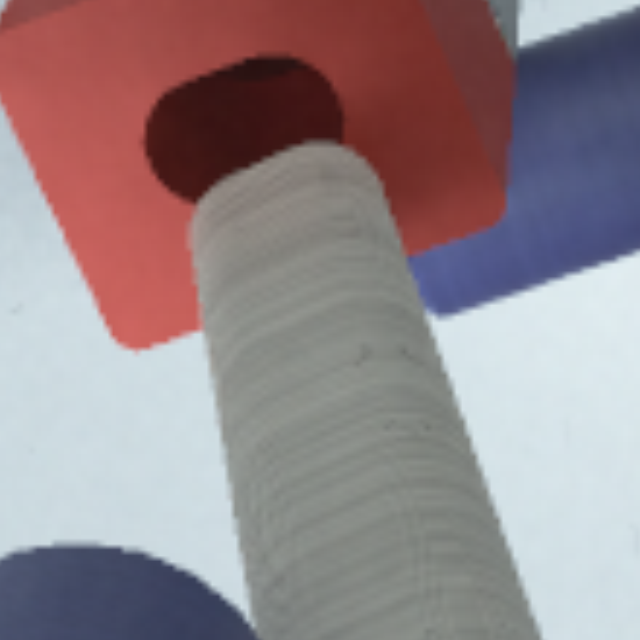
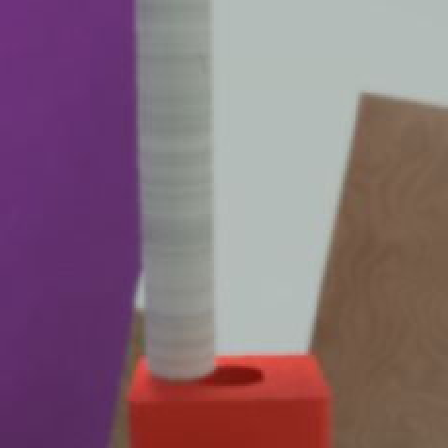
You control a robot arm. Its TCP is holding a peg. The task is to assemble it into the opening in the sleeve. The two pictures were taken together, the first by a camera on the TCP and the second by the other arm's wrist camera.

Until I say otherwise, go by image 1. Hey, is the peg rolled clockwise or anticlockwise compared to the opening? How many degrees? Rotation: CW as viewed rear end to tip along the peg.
anticlockwise, 2°
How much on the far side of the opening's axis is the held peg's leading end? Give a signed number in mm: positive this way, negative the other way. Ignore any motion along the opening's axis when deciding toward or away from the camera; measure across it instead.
3.0
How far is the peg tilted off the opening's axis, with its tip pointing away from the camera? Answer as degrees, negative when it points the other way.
7
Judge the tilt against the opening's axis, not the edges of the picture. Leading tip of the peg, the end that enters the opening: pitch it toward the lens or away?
Toward the lens
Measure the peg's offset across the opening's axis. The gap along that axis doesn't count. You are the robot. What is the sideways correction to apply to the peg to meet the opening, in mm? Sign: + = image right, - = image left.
-2.7 mm
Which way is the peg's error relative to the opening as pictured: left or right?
Right
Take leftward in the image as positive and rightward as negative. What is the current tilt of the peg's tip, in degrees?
8°
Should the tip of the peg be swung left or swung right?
It should be swung right.
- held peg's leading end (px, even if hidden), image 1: (285, 216)
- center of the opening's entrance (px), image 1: (243, 132)
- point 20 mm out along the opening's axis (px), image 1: (192, 319)
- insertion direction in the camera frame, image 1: [0.02, -0.31, 0.95]
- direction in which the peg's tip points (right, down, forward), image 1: [-0.15, -0.23, 0.96]
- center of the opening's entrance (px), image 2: (228, 375)
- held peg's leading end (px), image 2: (181, 365)
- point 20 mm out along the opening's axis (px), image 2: (224, 147)
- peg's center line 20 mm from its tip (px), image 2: (176, 139)
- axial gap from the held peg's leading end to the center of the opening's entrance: 1.0 mm
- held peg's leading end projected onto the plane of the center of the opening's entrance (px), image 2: (181, 377)
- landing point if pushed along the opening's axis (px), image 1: (287, 207)
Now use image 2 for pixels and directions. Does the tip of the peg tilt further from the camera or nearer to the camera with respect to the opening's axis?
further
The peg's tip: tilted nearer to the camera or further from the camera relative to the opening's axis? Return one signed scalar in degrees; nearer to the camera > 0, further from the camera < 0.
-11
